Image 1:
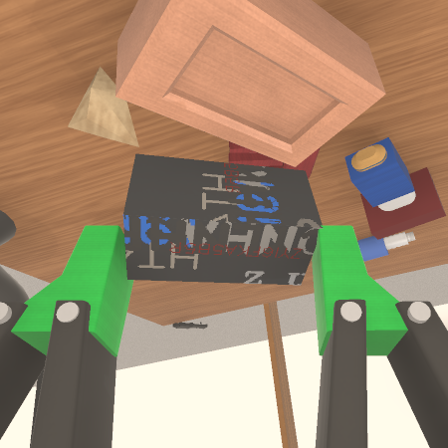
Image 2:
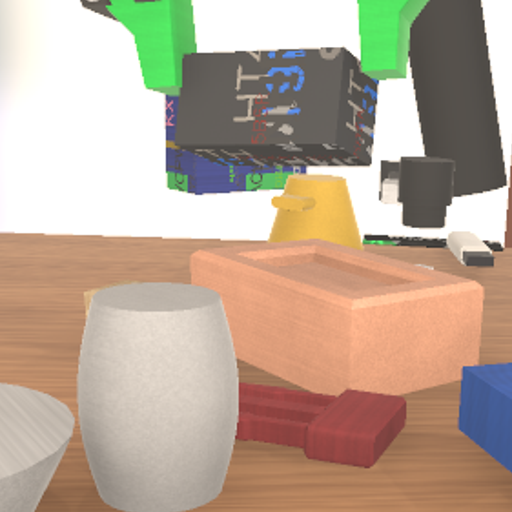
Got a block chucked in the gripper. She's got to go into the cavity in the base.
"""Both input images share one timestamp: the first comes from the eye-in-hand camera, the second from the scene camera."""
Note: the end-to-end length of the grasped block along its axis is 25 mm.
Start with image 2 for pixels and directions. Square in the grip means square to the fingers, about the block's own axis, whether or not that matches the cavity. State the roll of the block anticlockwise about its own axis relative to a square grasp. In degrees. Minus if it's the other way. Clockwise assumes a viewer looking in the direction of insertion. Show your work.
Across its leading end, its midline runs from (198, 155) to (353, 155)
Square in the fingers, that would run from (190, 151) to (359, 160)
So it's rolled about 11° clockwise
Final answer: -11
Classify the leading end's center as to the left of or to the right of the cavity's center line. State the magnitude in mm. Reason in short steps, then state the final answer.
Leading end at (273, 155), cavity at (332, 265)
Gap along the axis ≈ 30.5 mm
Pushed straight in, it lands at (272, 264)
Its miss has a component of 60.7 px to the left
Scale that way ≈ 3.51 px/mm
Offset = 60.7 / 3.51 = 17.3 mm
Final answer: left, 17.3 mm
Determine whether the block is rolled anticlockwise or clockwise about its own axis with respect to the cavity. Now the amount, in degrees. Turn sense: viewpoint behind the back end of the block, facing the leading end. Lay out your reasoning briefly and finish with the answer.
Across its leading end, its midline runs from (198, 155) to (353, 155)
Matched to the cavity, that would run from (224, 165) to (329, 145)
So it's rolled about 25° anticlockwise
Final answer: anticlockwise, 25 degrees
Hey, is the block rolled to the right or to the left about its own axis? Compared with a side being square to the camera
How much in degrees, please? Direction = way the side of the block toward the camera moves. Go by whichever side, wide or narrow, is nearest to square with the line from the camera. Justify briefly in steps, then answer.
Across its leading end, its midline runs from (198, 155) to (353, 155)
Square to the camera, that would run from (183, 144) to (361, 167)
So it's rolled about 30° to the left
Final answer: left, 30 degrees
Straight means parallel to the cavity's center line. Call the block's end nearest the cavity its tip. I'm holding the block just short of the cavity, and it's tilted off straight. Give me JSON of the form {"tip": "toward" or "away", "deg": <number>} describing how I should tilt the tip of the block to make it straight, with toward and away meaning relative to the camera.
{"tip": "away", "deg": 19}
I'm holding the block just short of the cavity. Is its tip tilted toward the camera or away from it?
Toward the camera.
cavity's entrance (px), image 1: (260, 102)
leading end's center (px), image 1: (220, 194)
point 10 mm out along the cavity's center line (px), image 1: (264, 125)
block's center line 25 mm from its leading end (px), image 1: (223, 253)
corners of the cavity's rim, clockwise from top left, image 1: (214, 34), (341, 106), (291, 149), (170, 97)
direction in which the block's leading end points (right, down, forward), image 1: [-0.12, -0.70, 0.70]
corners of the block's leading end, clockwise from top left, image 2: (174, 144), (335, 144), (371, 166), (220, 166)
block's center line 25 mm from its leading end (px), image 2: (282, 66)
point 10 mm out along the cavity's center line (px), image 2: (334, 231)
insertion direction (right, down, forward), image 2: [-0.06, 0.95, 0.29]
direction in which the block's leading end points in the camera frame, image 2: [-0.09, 1.00, -0.03]
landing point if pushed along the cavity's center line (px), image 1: (212, 118)
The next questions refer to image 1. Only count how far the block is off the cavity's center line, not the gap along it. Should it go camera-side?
Yes.
